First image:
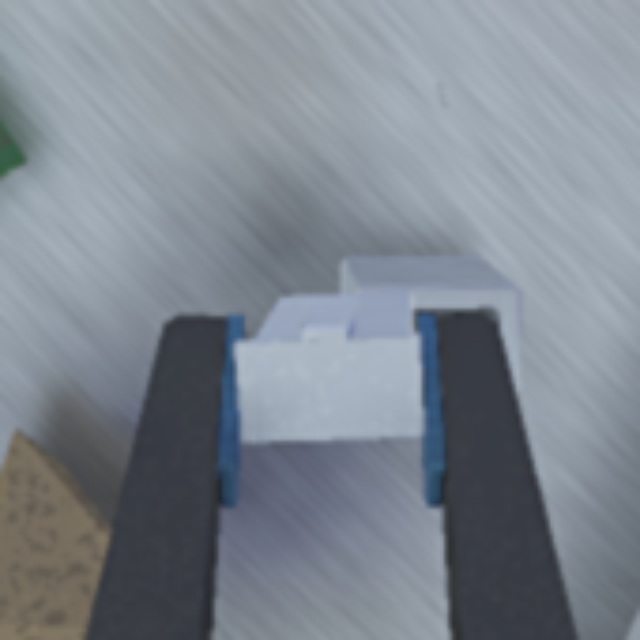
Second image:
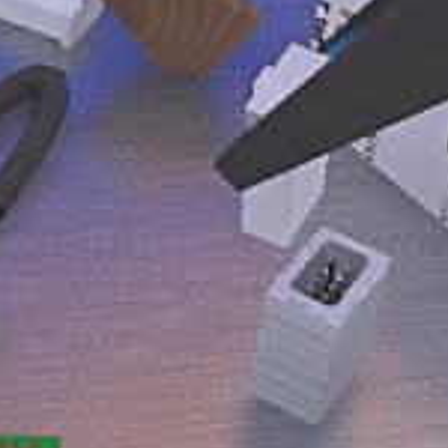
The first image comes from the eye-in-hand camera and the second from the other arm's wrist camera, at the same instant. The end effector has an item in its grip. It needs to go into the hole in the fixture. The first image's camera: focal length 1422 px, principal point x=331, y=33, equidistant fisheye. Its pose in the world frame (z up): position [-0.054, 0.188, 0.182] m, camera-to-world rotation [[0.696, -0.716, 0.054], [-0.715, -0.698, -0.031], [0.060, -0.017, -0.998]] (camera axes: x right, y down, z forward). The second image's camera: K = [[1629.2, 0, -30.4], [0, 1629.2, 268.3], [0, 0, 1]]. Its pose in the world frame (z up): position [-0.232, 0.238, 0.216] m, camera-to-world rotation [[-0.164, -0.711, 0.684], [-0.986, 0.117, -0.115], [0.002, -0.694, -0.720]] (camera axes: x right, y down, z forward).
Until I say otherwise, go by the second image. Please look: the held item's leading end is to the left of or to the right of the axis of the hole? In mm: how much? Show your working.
Tip at x=281, y=211, hole at x=330, y=272
Gap along the axis ≈ 19.9 mm
Pushed straight in, it lands at x=264, y=301
Its miss has a component of 58.9 px to the left
Scale that way ≈ 6.36 px/mm
Offset = 58.9 / 6.36 = 9.3 mm
=> 9.3 mm left
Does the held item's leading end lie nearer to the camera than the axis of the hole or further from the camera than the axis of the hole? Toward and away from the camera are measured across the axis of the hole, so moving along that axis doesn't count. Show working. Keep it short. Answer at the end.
The second image: tip at x=281, y=211, hole at x=330, y=272
The first image: tip at x=346, y=331, hole at x=439, y=344
Let g be the gap along the axis, d the offset away from the second image's camera, and s the offset to the right in the second image
s ≈ -9.3 mm
In the second image it looks 7.4 mm out along the axis: 0.71 g + 0.7 d + 0.02 s = 7.4
In the first image it looks -6.8 mm across the axis (right is positive): 0.97 d - 0.24 s = -6.8
Solving: g = 19.9 mm, d = -9.3 mm
=> nearer
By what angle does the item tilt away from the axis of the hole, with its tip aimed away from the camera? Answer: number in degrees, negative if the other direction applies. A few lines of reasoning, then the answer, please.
Tip at x=281, y=211
20 mm back along its center line: x=291, y=118
If it were straight, that would be at x=301, y=109
The difference has a component of 9.9 px nearer to the camera
At about 4.57 px/mm, that's 9.9 / 4.57 = 2.2 mm
Its back end leans asin(2.2 / 20) = 6° that way, so its tip points further from the camera
=> 6
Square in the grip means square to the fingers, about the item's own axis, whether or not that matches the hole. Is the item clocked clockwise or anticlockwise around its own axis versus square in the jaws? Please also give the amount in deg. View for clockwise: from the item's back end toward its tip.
3° anticlockwise
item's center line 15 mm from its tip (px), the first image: x=337, y=362
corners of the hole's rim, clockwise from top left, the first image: x=378, y=309, x=500, y=307, x=499, y=378, x=378, y=381
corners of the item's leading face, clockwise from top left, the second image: x=278, y=173, x=323, y=191, x=285, y=249, x=239, y=230
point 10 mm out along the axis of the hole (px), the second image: x=340, y=228
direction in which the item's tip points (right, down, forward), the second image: [0.08, 0.63, 0.78]
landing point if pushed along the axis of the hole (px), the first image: x=333, y=297
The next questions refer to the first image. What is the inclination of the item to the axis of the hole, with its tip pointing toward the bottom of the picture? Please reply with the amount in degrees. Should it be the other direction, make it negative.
1
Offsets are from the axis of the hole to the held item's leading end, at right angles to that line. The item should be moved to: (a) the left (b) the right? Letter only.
b
